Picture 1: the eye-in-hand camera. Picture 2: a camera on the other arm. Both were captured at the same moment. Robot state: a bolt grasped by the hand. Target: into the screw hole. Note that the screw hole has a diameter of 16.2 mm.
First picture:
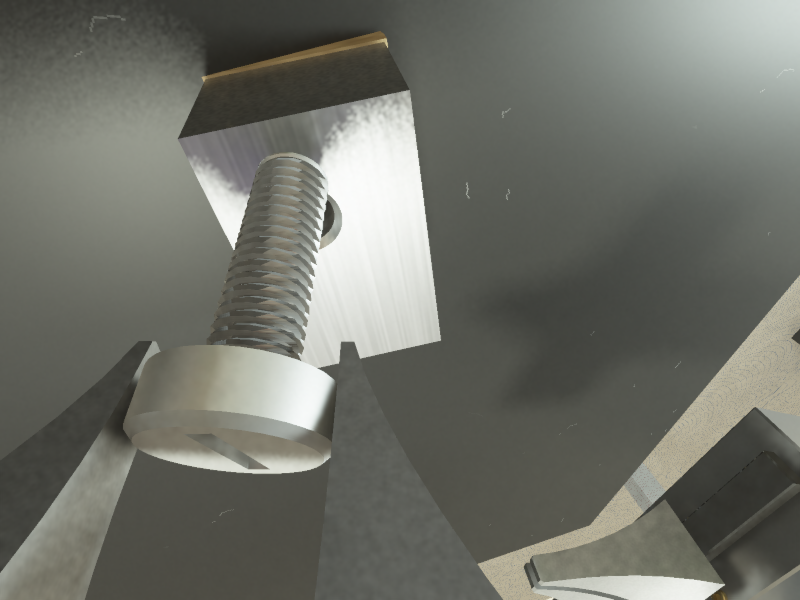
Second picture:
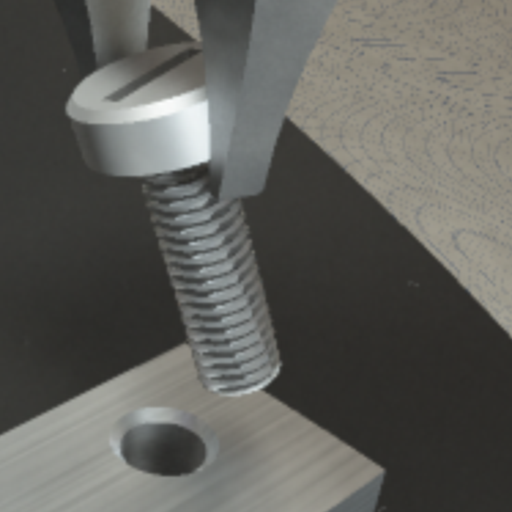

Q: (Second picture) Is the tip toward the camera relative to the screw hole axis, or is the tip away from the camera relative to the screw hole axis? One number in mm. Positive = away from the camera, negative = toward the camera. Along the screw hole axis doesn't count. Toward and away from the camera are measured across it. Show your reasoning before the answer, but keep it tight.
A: The second picture: tip at (240, 371), screw hole at (164, 440)
The first picture: tip at (293, 179), screw hole at (303, 220)
Let g be the gap along the axis, d the offset away from the second picture's camera, and s the offset to the right in the second picture
s ≈ 12.5 mm
In the second picture it looks 14.0 mm out along the axis: 0.79 g + 0.61 d - 0.02 s = 14.0
In the first picture it looks -8.9 mm out along the axis: 0.54 g - 0.48 d - 0.69 s = -8.9
Solving: g = 9.4 mm, d = 11.2 mm
=> 11.2

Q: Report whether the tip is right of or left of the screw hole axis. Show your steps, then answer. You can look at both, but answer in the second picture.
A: Tip at (240, 371), screw hole at (164, 440)
Gap along the axis ≈ 9.5 mm
Pushed straight in, it lands at (234, 413)
Its miss has a component of 66.6 px right
Scale that way ≈ 5.34 px/mm
Offset = 66.6 / 5.34 = 12.5 mm
=> right
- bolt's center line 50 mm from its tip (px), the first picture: (244, 399)
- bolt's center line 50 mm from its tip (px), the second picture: (169, 121)
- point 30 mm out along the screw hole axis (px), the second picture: (176, 296)
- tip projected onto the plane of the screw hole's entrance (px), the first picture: (293, 159)

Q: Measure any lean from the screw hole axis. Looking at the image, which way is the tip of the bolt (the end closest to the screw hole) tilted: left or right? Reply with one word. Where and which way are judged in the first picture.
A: right

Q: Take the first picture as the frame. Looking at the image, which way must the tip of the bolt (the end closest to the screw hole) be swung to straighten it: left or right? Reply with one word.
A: left
